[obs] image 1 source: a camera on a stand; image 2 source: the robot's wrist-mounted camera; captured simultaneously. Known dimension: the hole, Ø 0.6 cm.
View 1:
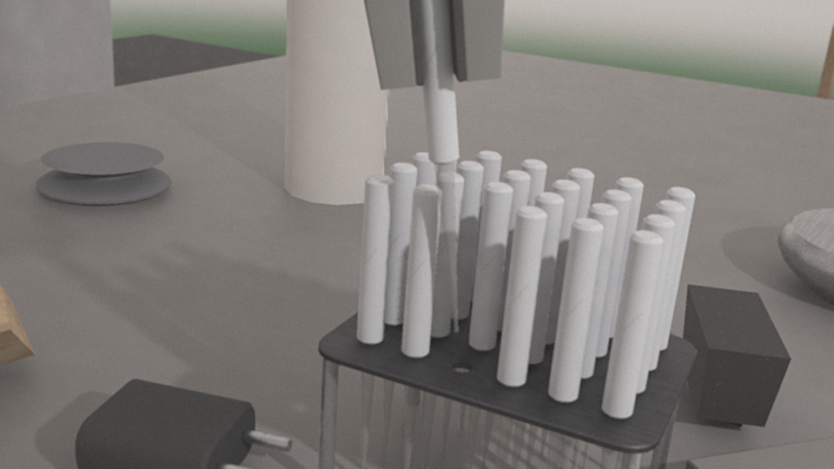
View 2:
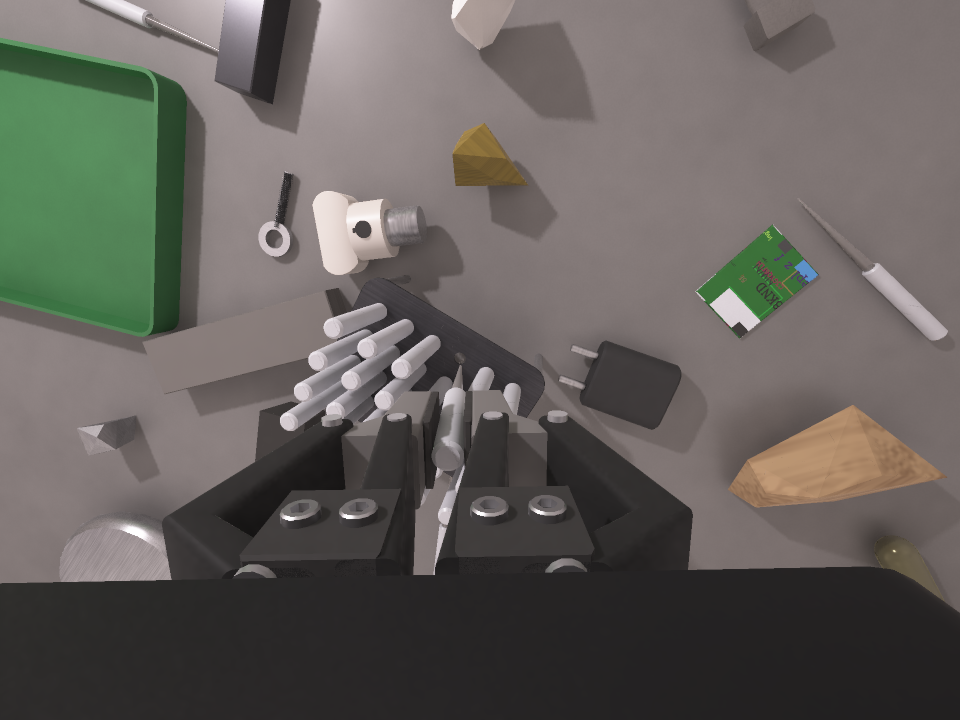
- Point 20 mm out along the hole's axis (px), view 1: (468, 304)
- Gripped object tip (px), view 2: (460, 366)
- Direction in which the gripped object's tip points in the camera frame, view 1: [0.08, 0.92, 0.39]
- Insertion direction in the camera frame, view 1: [-0.07, 0.93, 0.35]
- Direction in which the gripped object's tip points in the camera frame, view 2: [-0.01, -0.21, 0.98]
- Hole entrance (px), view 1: (461, 367)
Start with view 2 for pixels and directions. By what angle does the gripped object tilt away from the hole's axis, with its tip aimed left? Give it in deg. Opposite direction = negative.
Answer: 9
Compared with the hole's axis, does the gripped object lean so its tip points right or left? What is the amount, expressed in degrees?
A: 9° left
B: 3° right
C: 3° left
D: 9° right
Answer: A
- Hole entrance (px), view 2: (459, 358)
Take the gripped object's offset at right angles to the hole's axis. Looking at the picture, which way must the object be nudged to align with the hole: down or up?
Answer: Up
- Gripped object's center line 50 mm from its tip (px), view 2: (456, 396)
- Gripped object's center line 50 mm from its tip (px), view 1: (444, 166)
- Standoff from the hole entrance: 11 mm
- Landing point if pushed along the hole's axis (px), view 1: (453, 365)
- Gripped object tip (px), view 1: (456, 331)
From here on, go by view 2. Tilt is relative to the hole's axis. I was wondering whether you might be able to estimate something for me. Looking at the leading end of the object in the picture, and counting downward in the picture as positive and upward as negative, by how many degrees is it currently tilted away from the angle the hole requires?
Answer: +2°
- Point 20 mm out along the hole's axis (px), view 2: (451, 369)
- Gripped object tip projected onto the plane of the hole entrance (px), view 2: (464, 360)
